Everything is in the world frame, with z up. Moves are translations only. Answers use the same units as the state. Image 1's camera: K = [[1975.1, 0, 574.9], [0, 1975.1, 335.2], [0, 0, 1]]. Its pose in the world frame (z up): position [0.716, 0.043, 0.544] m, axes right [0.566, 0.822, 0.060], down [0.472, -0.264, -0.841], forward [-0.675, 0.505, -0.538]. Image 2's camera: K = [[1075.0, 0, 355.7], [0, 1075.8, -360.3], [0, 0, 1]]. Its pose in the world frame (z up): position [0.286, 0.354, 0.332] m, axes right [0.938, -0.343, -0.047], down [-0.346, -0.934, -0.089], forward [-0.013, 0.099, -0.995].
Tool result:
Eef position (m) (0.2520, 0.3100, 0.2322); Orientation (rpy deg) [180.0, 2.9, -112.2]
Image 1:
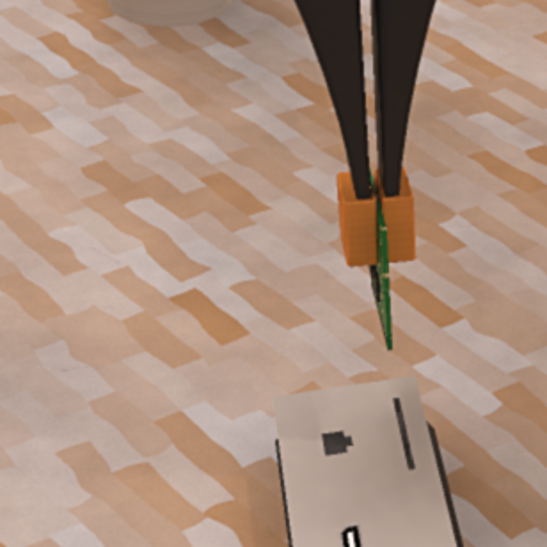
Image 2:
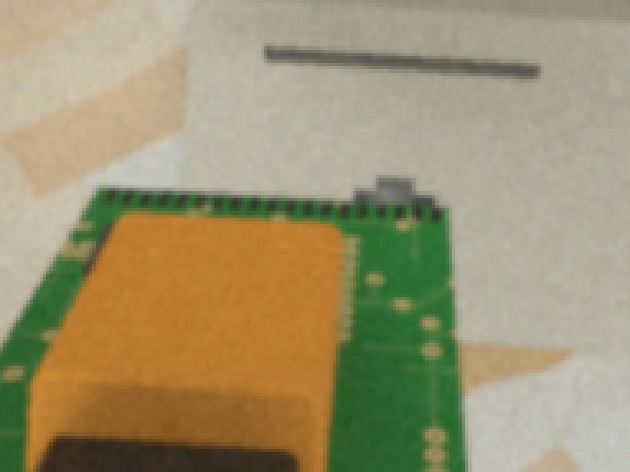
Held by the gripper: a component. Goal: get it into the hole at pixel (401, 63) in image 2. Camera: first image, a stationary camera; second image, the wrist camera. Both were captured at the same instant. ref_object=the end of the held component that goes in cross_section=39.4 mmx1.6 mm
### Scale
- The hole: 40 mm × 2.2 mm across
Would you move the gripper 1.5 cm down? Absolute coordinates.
(0.2520, 0.3100, 0.2172)
